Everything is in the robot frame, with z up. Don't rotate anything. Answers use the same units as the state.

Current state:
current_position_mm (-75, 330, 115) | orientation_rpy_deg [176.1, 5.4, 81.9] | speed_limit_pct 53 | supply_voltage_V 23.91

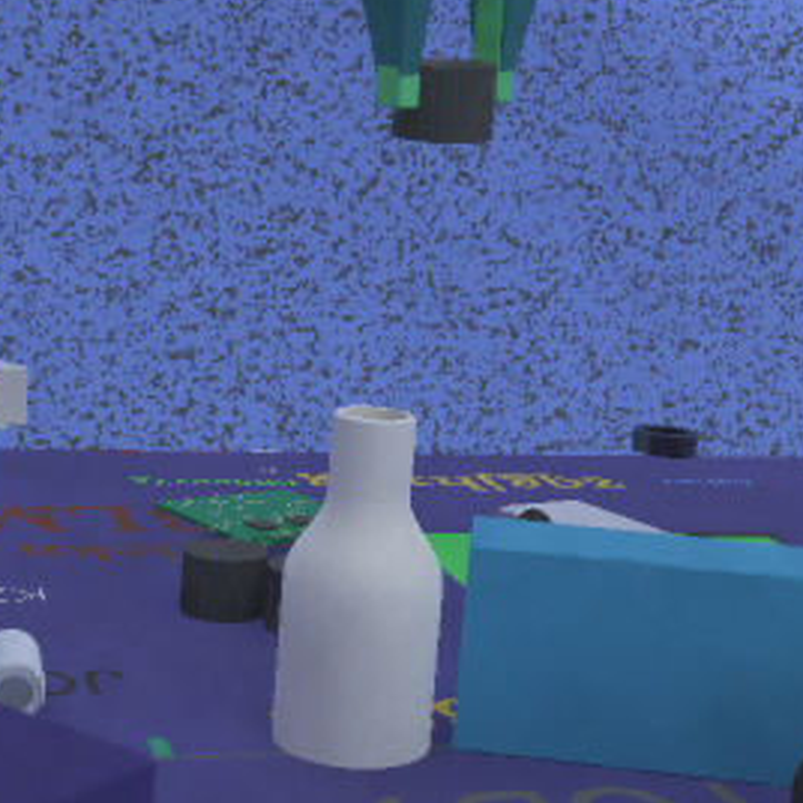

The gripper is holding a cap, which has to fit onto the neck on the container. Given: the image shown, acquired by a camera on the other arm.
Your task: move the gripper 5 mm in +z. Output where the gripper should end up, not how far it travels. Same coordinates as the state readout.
(-75, 330, 120)
